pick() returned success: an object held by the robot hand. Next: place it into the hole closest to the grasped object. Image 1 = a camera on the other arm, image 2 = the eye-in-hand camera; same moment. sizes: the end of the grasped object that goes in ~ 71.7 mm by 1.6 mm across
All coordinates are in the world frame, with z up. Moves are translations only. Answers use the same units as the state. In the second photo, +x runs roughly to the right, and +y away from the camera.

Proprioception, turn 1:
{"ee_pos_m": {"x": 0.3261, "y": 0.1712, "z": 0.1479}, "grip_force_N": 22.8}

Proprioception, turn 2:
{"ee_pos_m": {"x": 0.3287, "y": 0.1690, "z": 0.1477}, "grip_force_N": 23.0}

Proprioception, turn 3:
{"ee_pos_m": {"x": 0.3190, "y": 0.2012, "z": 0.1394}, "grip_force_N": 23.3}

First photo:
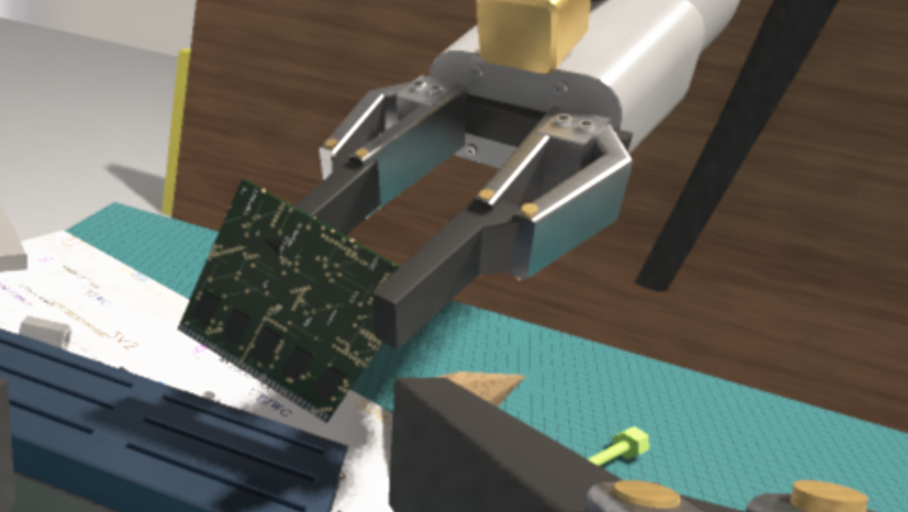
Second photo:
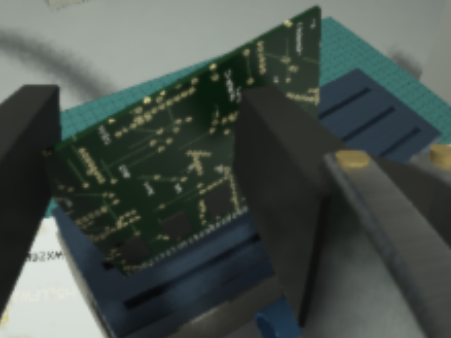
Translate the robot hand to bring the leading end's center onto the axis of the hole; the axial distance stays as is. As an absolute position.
{"x": 0.3186, "y": 0.2009, "z": 0.1394}

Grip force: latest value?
23.3 N
